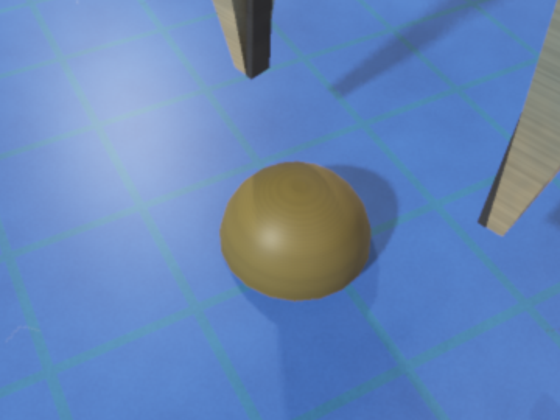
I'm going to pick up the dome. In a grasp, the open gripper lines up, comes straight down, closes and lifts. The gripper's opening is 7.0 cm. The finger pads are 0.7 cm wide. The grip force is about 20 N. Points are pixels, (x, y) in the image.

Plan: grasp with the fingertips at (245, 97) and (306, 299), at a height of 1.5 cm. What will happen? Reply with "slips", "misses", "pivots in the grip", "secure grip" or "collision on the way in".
slips
